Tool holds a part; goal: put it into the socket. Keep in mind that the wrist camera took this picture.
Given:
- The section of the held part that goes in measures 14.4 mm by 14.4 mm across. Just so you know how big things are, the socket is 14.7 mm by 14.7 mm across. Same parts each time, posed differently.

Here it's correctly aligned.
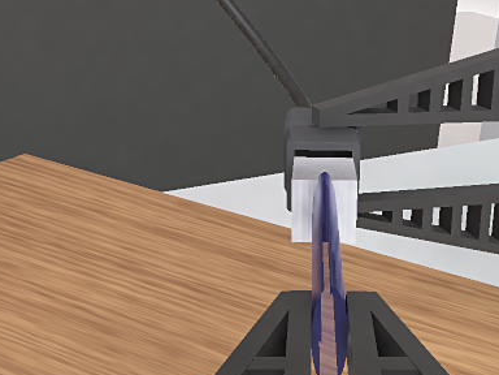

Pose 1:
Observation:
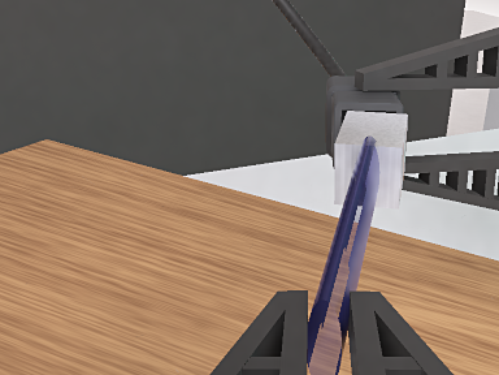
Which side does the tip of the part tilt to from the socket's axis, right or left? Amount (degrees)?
right, 10°
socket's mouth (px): (367, 137)
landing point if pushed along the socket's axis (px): (370, 122)

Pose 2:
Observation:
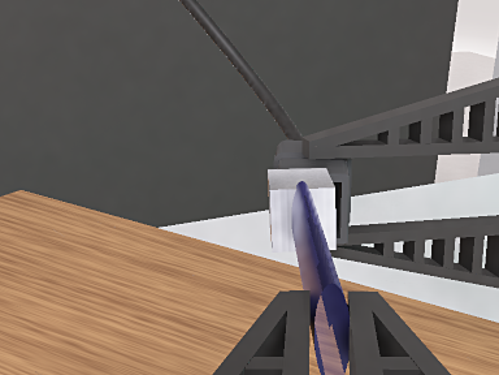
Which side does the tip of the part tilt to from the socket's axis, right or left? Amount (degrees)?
left, 5°
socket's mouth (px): (312, 210)
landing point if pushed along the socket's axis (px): (297, 194)

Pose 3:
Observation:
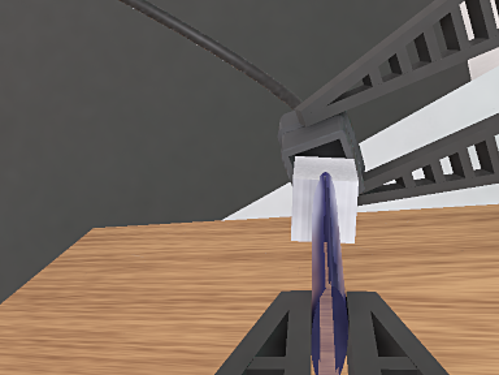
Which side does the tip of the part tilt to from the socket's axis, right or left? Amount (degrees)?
0°
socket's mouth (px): (323, 172)
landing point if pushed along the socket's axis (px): (322, 165)

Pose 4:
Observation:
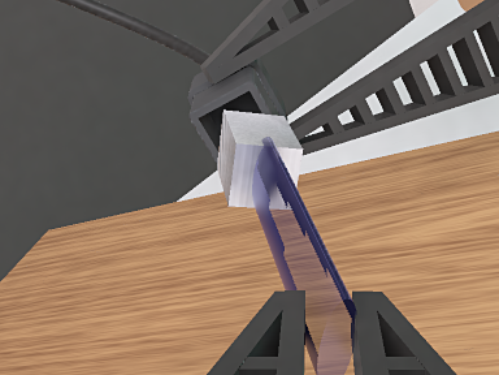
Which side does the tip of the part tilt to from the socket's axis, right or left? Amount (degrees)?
left, 8°
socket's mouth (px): (238, 129)
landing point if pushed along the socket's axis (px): (249, 128)

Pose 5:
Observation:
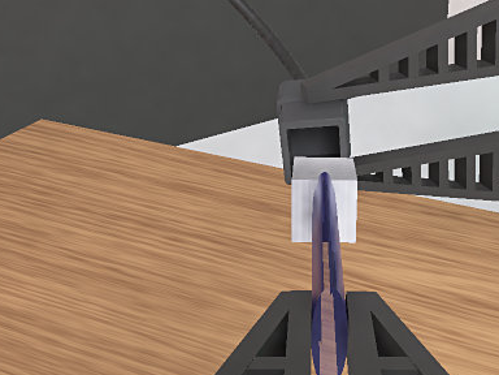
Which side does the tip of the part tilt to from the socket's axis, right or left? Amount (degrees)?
0°
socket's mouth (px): (314, 152)
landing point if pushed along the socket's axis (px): (321, 148)

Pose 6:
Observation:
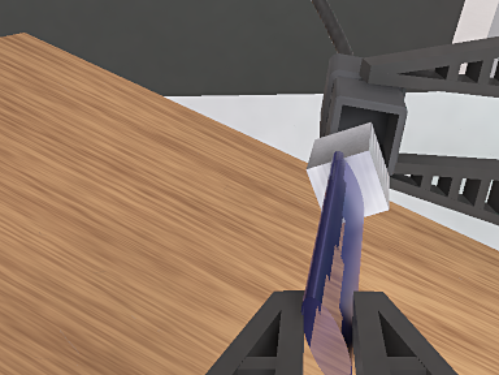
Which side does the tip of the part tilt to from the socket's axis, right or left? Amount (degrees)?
right, 4°
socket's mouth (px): (365, 137)
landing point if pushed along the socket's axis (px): (351, 144)

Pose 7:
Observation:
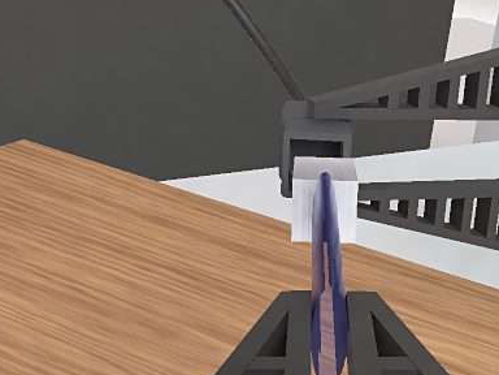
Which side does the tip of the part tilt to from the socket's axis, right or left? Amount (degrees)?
0°
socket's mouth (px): (315, 166)
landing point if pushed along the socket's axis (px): (322, 165)
